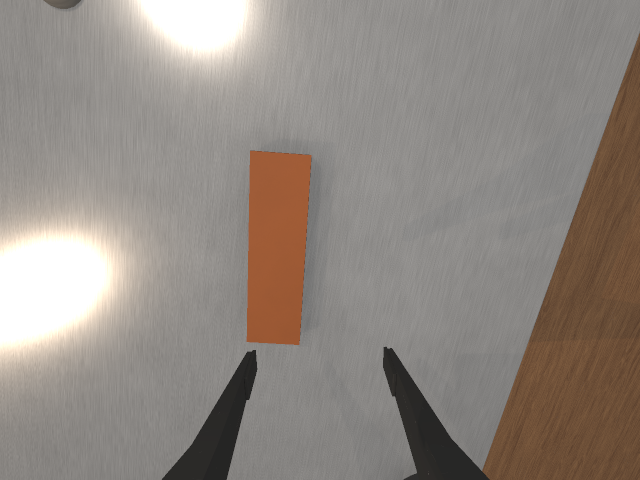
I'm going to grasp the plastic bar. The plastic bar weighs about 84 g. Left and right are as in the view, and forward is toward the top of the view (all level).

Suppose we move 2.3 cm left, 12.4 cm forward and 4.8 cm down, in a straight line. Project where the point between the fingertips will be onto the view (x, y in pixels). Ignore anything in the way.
[276, 108]

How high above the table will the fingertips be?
4.6 cm

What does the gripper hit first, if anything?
Nothing
